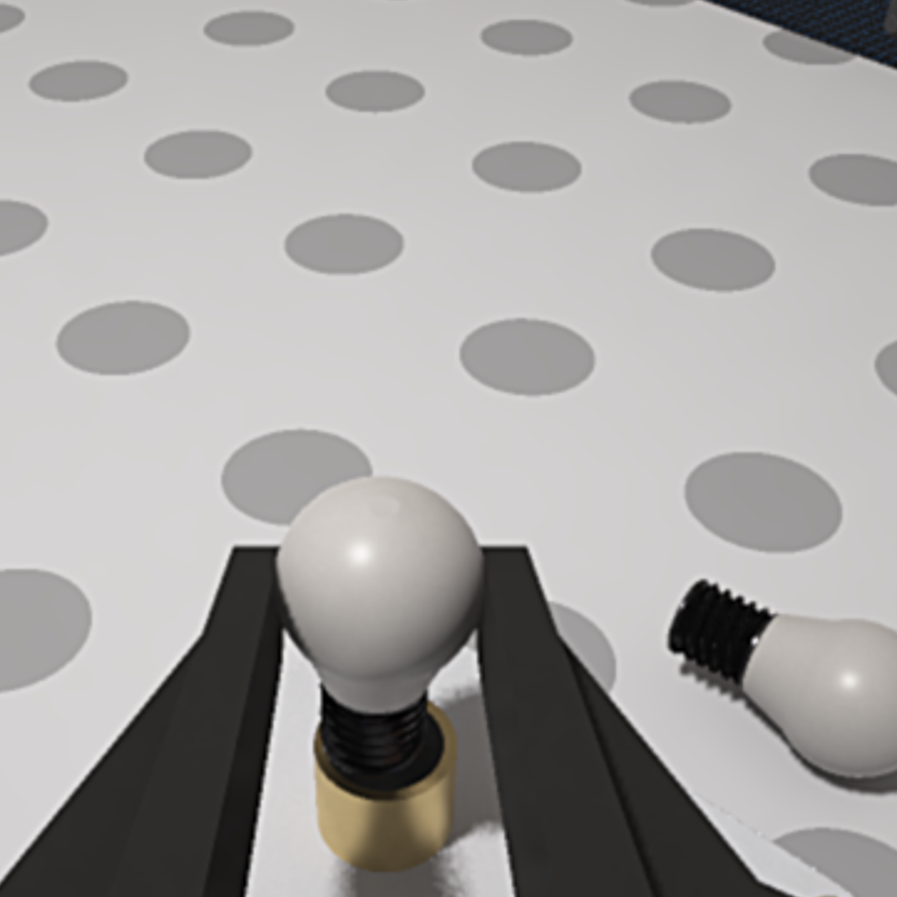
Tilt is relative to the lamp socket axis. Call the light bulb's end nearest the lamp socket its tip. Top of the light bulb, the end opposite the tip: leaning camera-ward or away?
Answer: Camera-ward
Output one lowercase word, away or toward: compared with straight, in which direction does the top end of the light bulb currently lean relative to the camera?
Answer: toward
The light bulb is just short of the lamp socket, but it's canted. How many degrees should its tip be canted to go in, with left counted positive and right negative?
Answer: -2°
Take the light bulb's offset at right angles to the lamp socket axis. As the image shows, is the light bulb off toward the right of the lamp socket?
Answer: No
